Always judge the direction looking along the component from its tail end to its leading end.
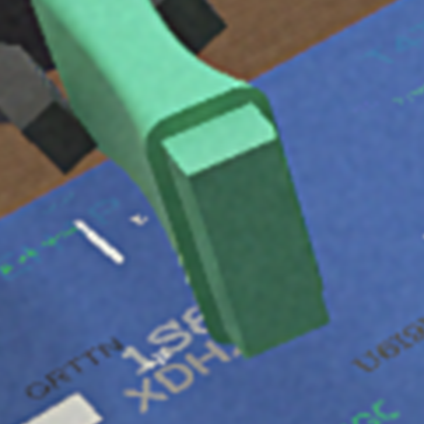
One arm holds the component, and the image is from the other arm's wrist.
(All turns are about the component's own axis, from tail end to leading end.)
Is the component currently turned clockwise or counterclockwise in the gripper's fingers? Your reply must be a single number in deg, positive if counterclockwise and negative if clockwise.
+22
